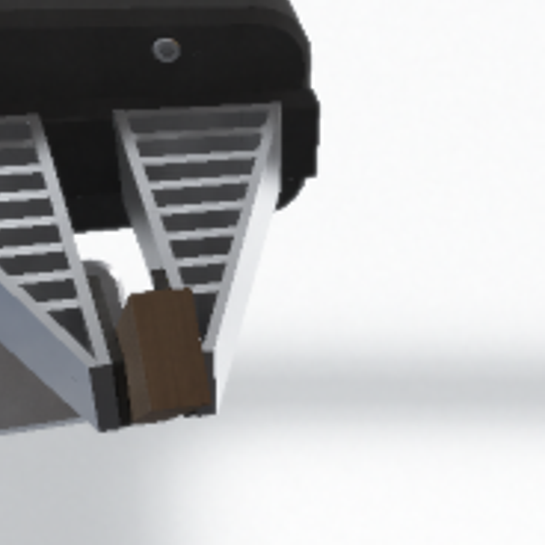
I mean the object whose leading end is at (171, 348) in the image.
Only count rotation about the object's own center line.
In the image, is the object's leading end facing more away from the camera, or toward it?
Toward

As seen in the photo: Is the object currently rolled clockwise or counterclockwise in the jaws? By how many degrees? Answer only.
Clockwise, 2°
